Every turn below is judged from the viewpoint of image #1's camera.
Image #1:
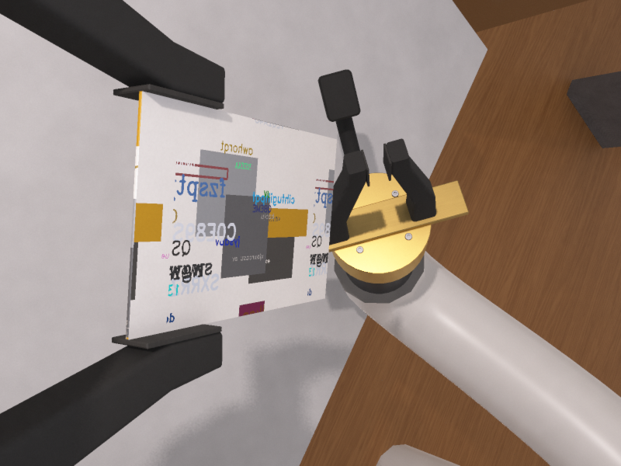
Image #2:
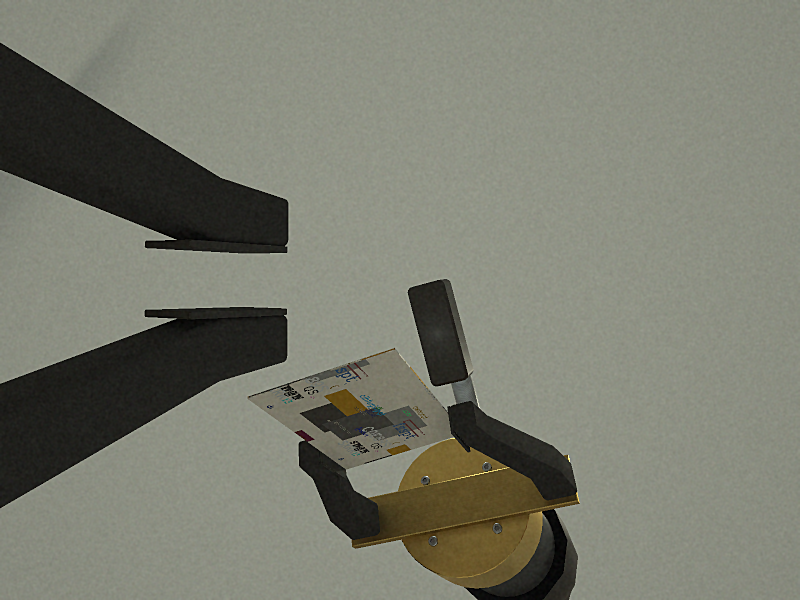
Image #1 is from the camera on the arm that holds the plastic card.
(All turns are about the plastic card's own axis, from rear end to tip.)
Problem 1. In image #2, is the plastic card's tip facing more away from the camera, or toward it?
Toward
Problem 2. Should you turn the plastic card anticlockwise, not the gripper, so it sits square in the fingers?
Yes
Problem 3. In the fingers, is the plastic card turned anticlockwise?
No
